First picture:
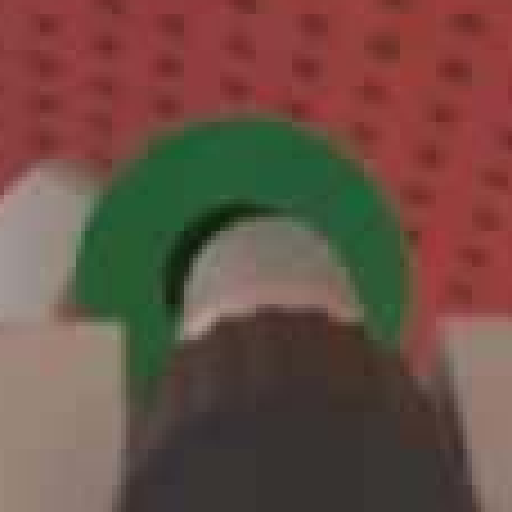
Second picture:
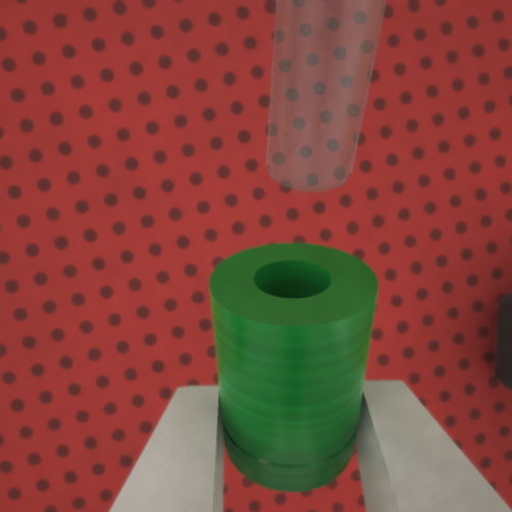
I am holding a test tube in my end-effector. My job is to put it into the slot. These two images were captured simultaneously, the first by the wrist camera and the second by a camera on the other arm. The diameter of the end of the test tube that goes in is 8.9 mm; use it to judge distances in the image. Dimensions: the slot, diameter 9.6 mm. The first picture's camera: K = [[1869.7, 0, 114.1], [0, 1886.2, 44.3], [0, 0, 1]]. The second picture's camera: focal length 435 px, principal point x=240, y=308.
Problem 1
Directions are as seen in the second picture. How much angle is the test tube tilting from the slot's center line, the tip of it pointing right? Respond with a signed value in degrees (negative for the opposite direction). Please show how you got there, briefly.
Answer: Tip at x=307, y=173
10 mm back along its center line: x=321, y=69
If it were straight, that would be at x=312, y=66
The difference has a component of 8.9 px right
At about 10.97 px/mm, that's 8.9 / 10.97 = 0.8 mm
Its rear end leans asin(0.8 / 10) = 5° that way, so its tip points left
Answer: -5
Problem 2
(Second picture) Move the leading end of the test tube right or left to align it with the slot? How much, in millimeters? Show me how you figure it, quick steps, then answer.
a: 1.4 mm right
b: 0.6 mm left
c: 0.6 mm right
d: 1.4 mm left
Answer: Tip at x=307, y=173, slot at x=292, y=277
Gap along the axis ≈ 12.9 mm
Pushed straight in, it lands at x=303, y=279
Its miss has a component of 11.3 px right
Scale that way ≈ 8.18 px/mm
Offset = 11.3 / 8.18 = 1.4 mm
Answer: d
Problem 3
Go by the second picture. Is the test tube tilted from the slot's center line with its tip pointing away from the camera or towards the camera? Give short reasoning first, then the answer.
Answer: If it were straight, the test tube would be seen about 74° from end-on
It's seen about 65° from end-on
Its rear end leans 74 - 65 = 9° towards the camera, so its tip points away from the camera
Answer: away
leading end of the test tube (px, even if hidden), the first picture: x=268, y=298
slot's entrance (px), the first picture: x=242, y=283
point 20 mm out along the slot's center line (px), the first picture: x=257, y=274
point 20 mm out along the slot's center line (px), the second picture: x=296, y=100
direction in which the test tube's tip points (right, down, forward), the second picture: [-0.02, 0.73, 0.68]
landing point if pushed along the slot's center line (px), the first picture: x=257, y=300
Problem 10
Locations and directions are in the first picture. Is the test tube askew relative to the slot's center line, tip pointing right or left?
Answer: right
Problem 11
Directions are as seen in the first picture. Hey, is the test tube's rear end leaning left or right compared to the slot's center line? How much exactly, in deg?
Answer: left, 2°
